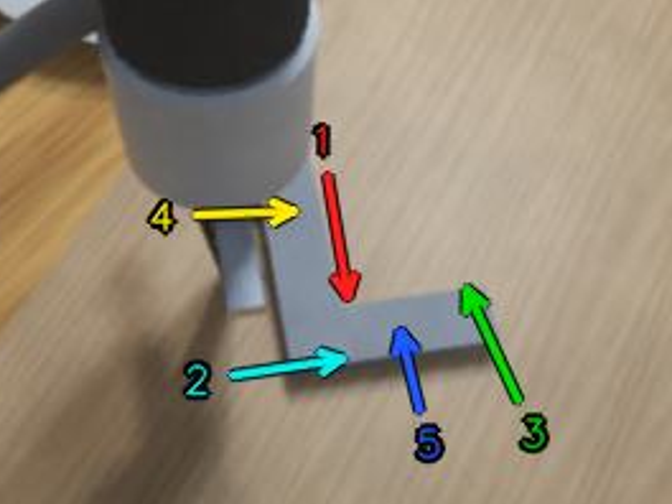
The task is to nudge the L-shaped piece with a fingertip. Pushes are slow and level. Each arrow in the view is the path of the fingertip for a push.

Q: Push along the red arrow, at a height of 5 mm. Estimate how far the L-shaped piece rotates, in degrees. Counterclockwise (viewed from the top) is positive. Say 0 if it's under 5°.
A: 0
